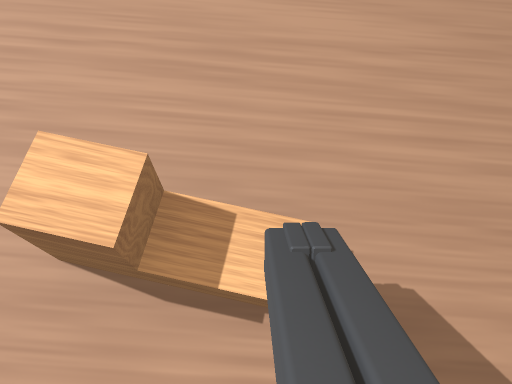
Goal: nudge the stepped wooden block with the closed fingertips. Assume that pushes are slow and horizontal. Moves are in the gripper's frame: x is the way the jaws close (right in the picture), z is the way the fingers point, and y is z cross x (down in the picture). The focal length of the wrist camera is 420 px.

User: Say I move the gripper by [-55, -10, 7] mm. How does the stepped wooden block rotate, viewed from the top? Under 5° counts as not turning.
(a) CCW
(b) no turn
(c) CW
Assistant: b

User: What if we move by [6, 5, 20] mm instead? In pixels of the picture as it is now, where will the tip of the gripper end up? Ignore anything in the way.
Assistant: [308, 243]

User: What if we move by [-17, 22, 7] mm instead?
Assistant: [246, 301]

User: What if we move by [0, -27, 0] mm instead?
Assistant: [302, 168]

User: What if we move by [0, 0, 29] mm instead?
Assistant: [290, 223]
